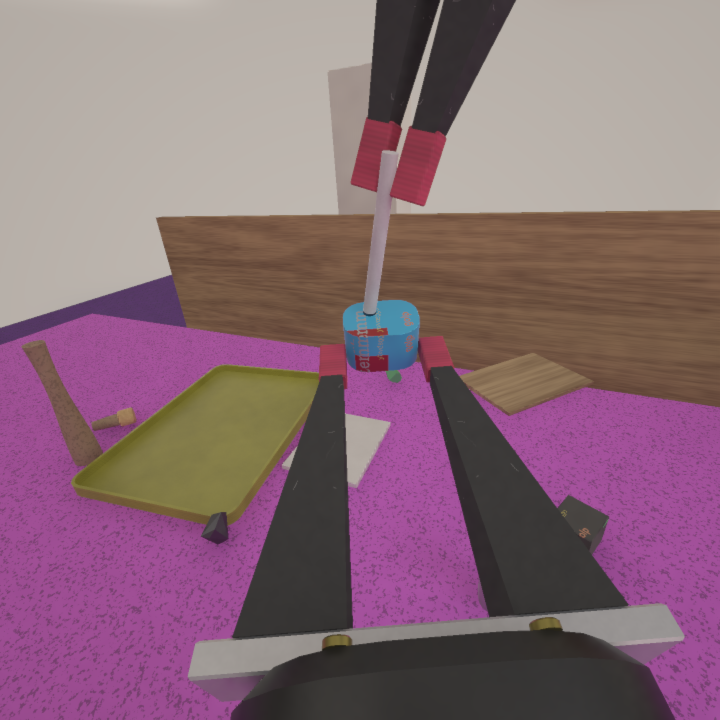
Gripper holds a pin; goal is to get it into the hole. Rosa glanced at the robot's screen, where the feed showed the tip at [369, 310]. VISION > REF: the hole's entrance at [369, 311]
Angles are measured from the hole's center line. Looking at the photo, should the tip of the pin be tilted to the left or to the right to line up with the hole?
To the right.
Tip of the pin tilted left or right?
Left
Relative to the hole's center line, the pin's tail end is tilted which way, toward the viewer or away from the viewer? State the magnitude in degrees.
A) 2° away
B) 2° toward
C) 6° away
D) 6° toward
C
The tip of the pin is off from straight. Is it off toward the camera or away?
toward
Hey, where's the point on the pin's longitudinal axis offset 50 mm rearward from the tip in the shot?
[387, 174]
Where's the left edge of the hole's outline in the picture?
[362, 312]
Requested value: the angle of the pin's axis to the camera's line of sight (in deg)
58°
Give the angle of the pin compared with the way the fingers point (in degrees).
18°
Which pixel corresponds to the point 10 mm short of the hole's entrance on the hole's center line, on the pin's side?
[368, 291]
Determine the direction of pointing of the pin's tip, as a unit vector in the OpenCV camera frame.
[-0.10, 0.77, 0.63]
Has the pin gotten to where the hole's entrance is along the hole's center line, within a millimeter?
Yes
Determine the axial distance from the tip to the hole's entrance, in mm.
1 mm
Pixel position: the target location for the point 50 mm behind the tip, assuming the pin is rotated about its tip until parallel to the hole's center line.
[363, 179]
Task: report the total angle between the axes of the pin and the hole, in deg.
11°
